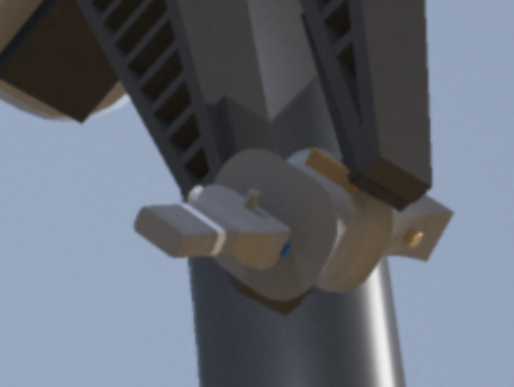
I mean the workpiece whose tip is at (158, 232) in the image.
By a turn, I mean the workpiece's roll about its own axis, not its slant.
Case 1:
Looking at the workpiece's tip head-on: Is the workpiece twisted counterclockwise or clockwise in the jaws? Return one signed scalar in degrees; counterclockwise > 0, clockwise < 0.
20.6
